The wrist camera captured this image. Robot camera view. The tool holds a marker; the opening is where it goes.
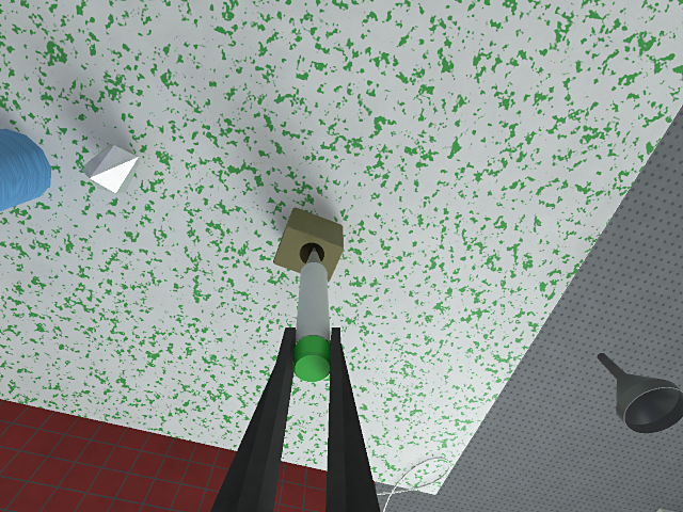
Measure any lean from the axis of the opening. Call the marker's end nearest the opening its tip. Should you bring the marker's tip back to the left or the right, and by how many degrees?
The right, 3°

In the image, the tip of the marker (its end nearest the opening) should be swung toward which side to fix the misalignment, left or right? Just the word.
right

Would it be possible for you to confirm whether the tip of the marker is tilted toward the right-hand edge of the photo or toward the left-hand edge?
It is tilted toward the left-hand edge.

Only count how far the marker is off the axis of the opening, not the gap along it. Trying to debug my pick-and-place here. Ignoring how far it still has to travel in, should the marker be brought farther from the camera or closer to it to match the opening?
Farther

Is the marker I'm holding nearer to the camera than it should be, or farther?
It's nearer than it should be.

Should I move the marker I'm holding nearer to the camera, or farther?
I should move it farther.
